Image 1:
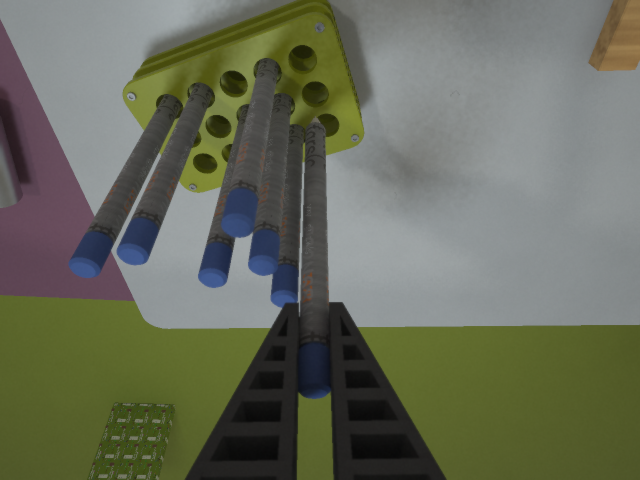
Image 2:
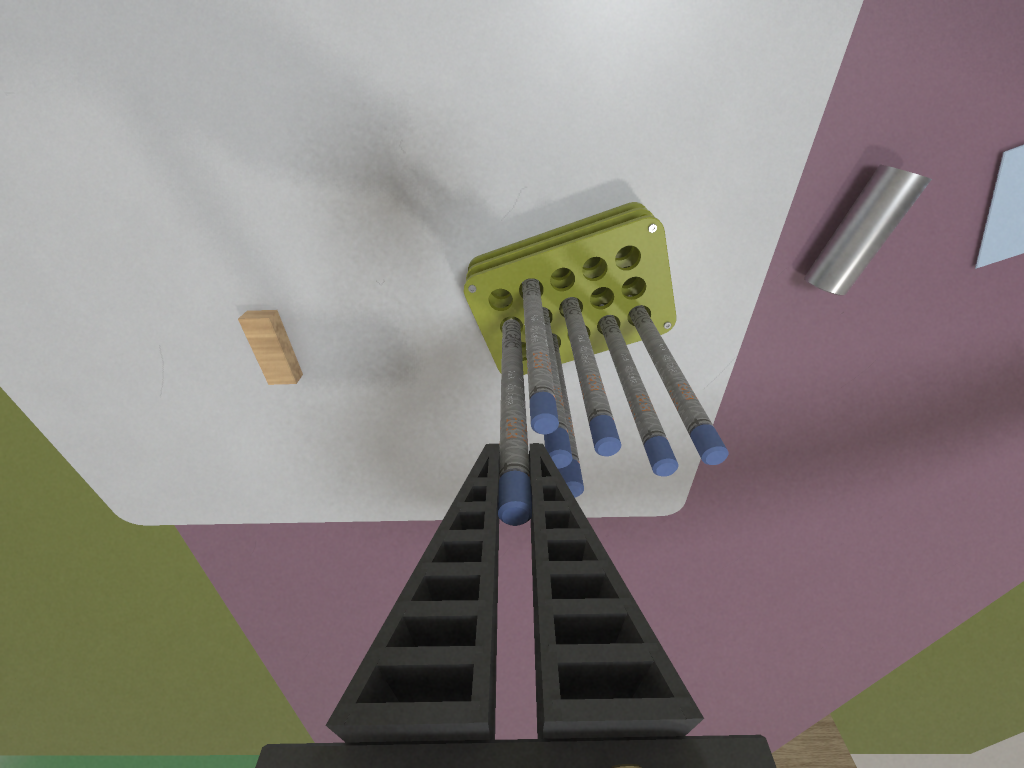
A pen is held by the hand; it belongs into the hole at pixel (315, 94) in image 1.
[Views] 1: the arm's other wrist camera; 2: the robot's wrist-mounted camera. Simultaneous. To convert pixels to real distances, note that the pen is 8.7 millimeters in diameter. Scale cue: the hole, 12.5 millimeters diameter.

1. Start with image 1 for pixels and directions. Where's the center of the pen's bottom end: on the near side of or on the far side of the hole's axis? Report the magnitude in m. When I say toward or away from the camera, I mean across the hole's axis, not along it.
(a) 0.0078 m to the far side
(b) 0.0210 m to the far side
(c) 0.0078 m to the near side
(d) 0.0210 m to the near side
a
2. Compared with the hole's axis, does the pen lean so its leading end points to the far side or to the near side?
Near side
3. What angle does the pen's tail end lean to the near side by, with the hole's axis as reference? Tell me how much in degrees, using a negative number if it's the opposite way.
-5
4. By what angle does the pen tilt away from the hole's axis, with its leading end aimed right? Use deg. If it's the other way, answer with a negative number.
0
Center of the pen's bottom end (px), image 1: (315, 116)
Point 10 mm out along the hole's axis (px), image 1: (315, 104)
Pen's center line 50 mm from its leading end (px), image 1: (315, 190)
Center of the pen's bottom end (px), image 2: (511, 319)
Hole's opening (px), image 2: (511, 326)
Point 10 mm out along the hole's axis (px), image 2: (511, 336)
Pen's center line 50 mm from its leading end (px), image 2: (512, 365)
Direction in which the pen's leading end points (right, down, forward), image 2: [-0.03, -0.51, 0.86]
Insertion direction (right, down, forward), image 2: [-0.02, -0.59, 0.81]
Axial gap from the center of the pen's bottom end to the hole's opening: 0.0060 m
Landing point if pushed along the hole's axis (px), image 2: (511, 313)
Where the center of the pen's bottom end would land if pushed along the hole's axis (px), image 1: (315, 110)
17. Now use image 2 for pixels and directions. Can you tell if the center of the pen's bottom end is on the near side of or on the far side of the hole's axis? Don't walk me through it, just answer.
Near side
